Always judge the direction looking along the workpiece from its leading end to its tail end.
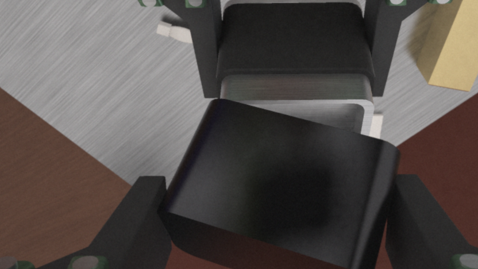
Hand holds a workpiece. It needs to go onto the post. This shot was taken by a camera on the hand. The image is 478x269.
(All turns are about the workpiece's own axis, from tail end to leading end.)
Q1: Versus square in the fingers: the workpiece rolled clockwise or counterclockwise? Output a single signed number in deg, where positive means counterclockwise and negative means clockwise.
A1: -2
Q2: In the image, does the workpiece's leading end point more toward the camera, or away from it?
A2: Away
